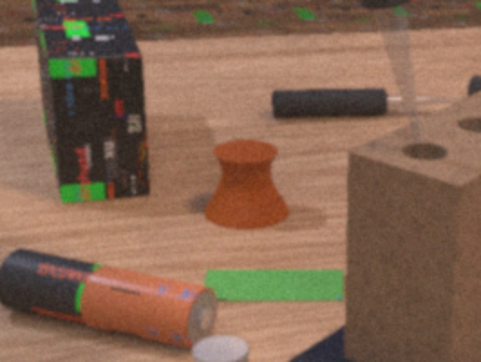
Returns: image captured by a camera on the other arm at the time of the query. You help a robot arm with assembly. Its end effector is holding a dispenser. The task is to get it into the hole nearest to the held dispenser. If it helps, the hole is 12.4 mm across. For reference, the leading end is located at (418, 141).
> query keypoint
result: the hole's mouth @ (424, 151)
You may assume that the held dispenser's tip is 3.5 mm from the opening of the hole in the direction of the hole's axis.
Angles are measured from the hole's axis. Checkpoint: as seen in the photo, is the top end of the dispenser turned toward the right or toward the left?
left
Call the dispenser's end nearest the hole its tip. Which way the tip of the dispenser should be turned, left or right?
It should be turned to the left.
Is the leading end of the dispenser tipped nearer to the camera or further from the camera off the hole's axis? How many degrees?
nearer, 4°
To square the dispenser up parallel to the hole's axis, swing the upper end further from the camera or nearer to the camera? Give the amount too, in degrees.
nearer, 4°
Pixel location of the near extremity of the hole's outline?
(424, 160)
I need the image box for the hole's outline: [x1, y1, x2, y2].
[401, 142, 447, 160]
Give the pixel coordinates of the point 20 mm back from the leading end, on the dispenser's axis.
(402, 69)
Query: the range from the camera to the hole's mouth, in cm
33.7 cm
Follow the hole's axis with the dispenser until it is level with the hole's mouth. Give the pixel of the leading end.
(418, 153)
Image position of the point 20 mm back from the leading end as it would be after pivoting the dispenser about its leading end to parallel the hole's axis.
(421, 69)
